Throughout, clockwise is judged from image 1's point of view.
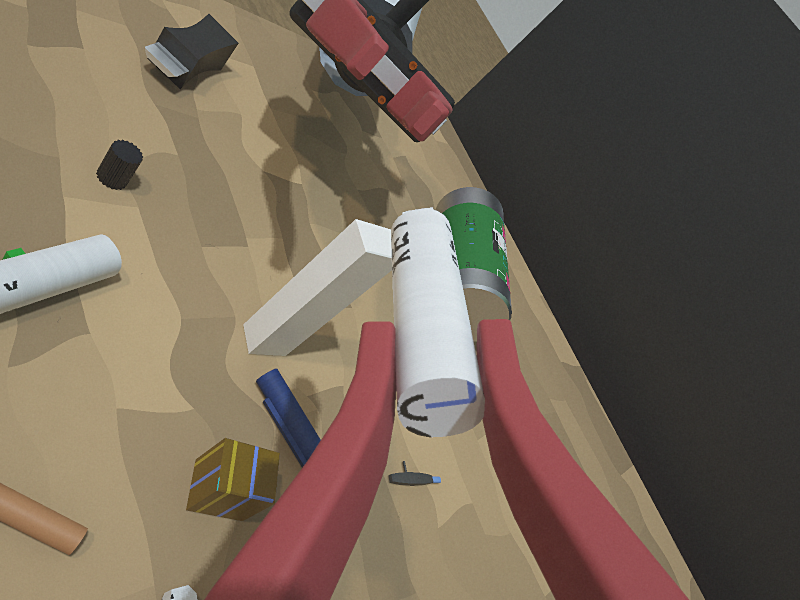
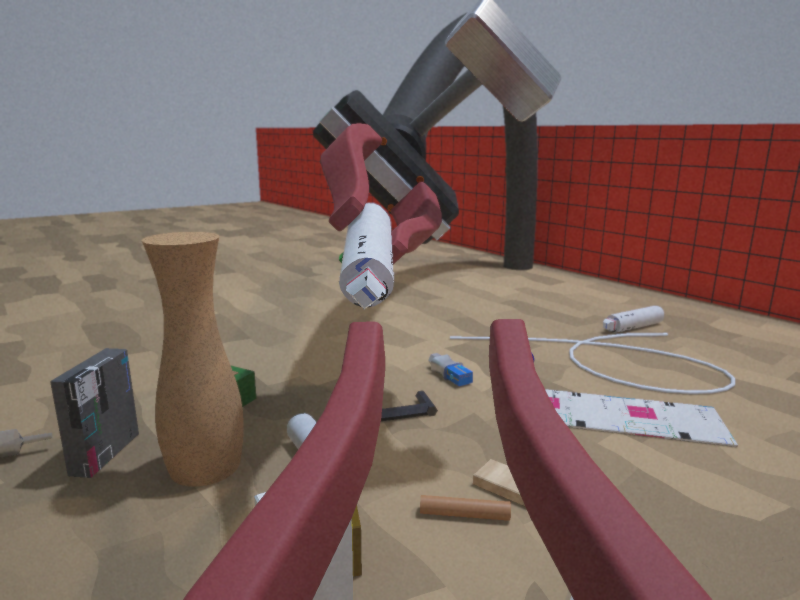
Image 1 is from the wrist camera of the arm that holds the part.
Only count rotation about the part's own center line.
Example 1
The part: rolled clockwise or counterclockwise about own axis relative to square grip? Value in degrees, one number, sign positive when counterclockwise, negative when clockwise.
+5.7
